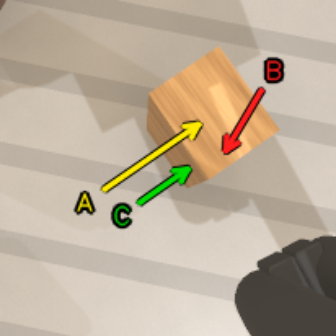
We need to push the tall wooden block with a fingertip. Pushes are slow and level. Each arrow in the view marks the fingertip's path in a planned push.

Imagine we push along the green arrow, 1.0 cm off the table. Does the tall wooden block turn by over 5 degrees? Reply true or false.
true

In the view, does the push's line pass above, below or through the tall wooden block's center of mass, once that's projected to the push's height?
Below it

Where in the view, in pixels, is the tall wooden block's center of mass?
(200, 129)

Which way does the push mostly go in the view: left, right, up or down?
right
